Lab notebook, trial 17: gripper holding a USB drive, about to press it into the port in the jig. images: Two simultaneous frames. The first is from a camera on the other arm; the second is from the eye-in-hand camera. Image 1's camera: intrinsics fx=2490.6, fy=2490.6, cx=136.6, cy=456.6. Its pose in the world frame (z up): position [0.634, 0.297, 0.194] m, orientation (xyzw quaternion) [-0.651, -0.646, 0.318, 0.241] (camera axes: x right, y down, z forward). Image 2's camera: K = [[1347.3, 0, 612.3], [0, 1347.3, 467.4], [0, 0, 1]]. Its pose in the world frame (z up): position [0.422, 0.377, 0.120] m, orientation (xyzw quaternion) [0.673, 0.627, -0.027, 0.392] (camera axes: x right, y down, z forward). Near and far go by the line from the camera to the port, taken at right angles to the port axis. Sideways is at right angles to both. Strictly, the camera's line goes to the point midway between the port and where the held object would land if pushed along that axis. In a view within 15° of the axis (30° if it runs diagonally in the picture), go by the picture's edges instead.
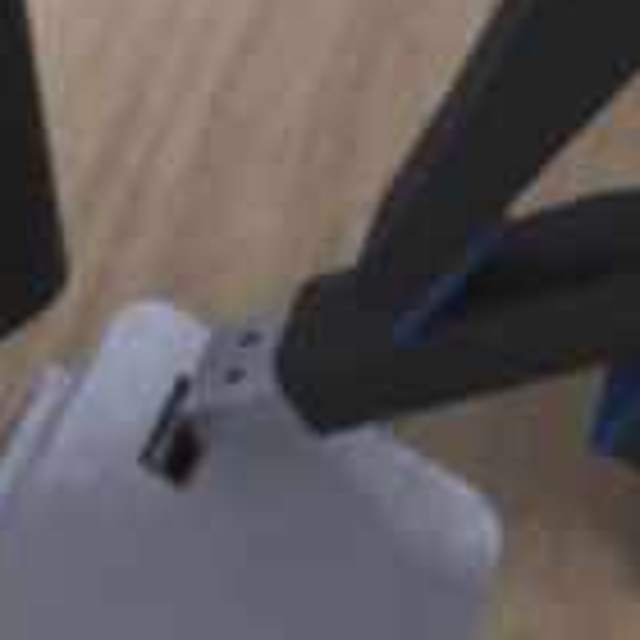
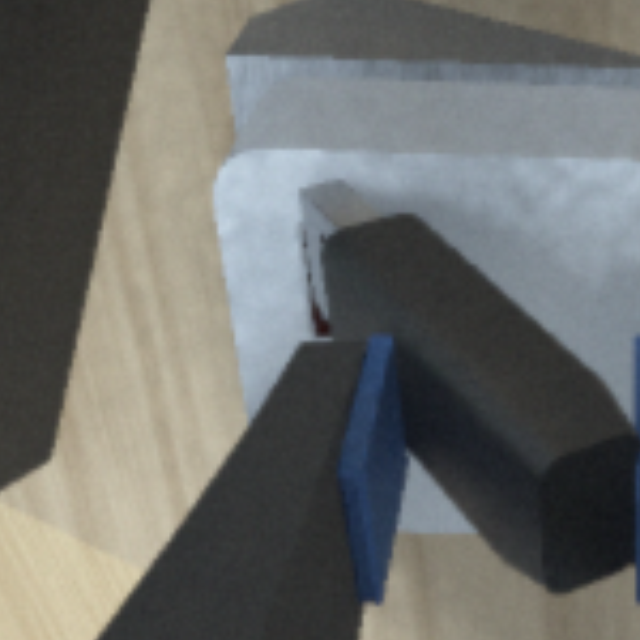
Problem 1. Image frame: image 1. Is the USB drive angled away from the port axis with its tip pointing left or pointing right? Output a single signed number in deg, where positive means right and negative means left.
-30

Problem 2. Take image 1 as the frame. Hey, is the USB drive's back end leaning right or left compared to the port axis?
Right

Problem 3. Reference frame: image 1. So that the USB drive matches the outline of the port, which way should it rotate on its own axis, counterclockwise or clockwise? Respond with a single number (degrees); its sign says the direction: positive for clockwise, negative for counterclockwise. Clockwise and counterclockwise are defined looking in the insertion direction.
2

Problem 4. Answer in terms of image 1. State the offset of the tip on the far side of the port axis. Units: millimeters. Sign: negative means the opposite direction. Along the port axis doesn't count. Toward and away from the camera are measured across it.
5

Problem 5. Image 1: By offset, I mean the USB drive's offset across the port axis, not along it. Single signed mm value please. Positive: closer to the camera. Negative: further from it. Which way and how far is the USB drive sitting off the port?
-5

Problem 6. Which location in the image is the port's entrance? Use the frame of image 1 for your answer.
[182, 430]

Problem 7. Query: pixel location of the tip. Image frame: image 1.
[205, 388]

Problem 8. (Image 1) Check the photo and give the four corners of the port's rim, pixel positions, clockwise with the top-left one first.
[180, 374], [224, 400], [184, 488], [138, 461]

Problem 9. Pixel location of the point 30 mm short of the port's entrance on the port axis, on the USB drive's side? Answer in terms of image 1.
[329, 241]

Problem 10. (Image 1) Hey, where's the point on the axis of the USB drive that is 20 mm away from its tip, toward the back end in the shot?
[383, 338]

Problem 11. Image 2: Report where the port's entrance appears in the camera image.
[333, 282]

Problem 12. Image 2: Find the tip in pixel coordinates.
[328, 241]

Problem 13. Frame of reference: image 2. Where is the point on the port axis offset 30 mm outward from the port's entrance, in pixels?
[272, 465]

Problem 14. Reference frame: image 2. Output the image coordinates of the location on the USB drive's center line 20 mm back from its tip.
[416, 332]

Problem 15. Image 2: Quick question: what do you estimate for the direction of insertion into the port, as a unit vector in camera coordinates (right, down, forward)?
[0.00, -0.60, 0.80]

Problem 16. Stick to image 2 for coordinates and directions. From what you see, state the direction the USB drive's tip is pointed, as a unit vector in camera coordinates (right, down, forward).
[-0.52, -0.50, 0.69]

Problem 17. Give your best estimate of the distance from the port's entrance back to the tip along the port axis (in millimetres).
1

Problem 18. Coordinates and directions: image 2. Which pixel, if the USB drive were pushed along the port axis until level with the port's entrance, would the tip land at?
[330, 235]

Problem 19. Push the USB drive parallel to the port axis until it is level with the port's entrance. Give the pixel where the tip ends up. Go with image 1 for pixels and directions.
[199, 395]

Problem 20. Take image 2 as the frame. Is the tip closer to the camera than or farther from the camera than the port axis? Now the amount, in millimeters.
5 mm closer

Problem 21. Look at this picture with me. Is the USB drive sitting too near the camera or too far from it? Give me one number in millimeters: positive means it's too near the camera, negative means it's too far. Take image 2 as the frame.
+5 mm
